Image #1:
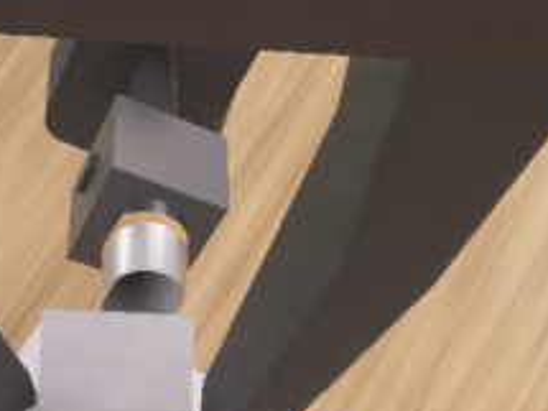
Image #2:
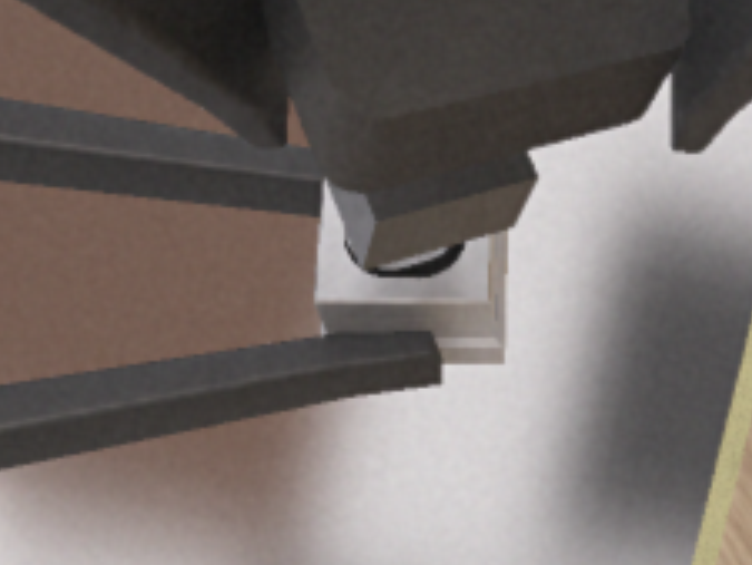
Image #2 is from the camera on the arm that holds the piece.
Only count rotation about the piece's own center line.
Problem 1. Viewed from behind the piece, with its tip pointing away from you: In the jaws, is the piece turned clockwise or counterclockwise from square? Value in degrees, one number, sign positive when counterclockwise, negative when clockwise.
23
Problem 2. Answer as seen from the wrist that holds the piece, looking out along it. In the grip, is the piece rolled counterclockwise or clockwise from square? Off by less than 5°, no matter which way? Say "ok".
counterclockwise
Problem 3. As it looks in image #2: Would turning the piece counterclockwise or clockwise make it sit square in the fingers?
clockwise
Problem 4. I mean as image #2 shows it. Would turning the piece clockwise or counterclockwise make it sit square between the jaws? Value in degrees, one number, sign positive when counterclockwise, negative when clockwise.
-23
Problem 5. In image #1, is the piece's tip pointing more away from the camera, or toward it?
toward
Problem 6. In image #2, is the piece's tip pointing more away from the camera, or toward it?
away
